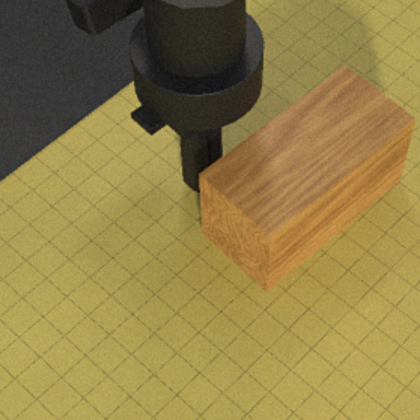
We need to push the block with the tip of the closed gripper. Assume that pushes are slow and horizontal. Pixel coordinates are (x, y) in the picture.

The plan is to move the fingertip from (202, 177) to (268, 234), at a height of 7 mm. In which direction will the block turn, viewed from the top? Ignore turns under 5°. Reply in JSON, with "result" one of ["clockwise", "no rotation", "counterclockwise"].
{"result": "counterclockwise"}
